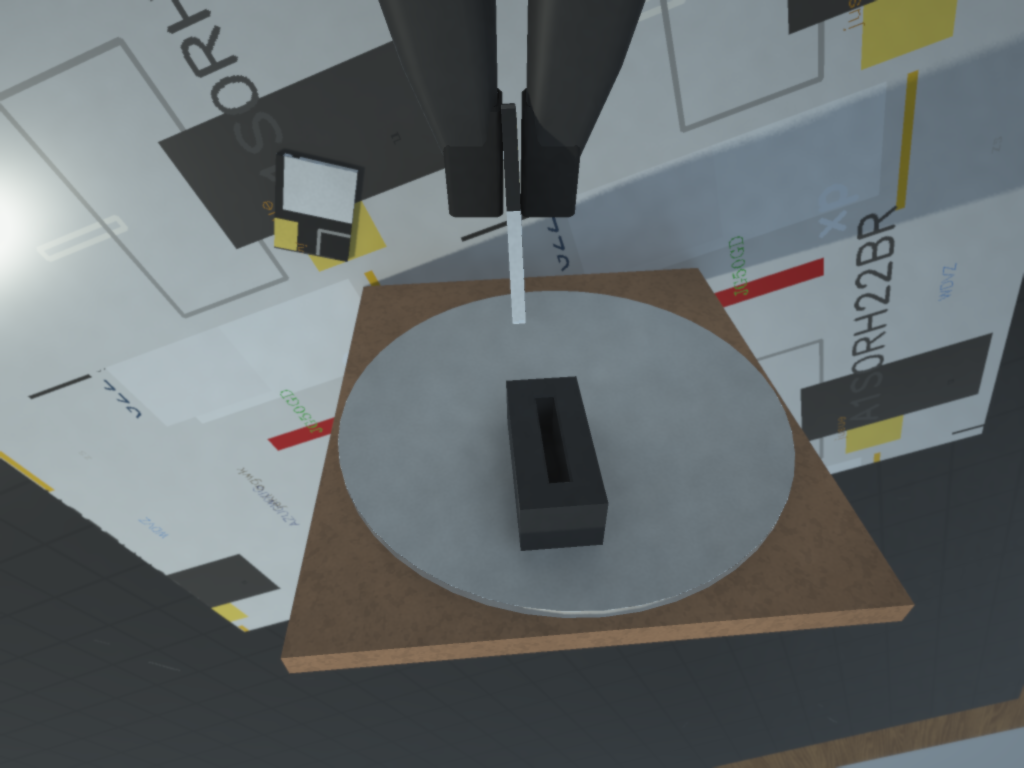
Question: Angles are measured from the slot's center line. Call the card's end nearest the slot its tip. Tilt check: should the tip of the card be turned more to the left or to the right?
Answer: left
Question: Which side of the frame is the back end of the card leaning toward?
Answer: Left
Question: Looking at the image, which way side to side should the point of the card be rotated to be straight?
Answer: Left
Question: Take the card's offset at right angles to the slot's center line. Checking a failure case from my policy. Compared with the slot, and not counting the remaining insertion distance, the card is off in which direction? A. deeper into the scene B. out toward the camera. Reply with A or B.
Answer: B
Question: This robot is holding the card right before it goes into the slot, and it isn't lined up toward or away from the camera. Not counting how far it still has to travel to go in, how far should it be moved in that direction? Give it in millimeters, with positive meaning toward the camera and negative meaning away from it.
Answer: -3 mm
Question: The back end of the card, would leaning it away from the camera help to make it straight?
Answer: No
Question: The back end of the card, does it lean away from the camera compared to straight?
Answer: Yes
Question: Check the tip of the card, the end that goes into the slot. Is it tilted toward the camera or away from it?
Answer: Toward the camera
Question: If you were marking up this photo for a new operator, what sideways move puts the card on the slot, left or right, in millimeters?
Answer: Right, 7 mm
